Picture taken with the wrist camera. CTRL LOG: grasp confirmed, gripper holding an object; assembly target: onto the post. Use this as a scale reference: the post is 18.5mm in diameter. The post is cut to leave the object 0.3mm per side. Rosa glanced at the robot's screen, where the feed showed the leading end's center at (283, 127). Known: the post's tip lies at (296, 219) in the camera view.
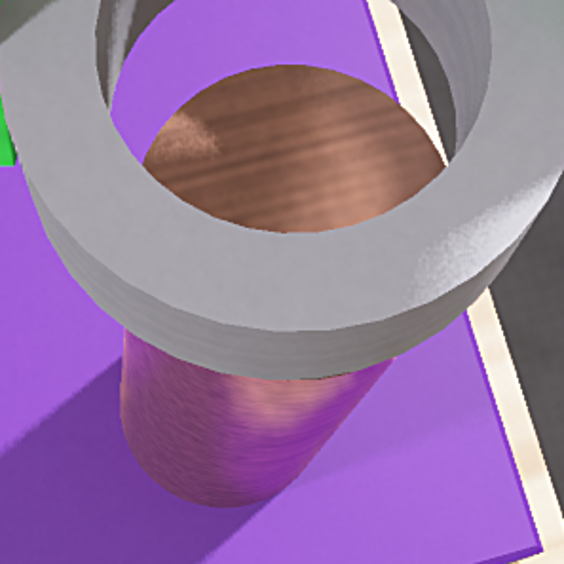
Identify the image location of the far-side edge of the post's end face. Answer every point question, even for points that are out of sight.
(347, 74)

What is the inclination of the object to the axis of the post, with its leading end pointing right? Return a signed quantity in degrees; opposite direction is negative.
3.8

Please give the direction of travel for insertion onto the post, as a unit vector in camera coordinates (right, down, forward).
[-0.07, 0.17, 0.98]

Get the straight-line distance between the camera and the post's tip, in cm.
8.8 cm

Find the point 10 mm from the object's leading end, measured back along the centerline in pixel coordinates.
(292, 50)

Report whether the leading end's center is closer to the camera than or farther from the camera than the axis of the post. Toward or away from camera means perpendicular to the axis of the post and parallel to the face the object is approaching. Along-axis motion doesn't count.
farther

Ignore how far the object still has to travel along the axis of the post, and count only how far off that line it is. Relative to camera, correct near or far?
Near

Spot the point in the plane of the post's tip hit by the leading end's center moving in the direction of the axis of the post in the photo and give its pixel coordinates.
(278, 141)

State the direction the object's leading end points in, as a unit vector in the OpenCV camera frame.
[0.00, 0.17, 0.99]

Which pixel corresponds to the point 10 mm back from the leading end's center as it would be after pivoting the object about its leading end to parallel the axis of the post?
(306, 50)

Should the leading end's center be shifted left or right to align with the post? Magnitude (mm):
right, 2 mm
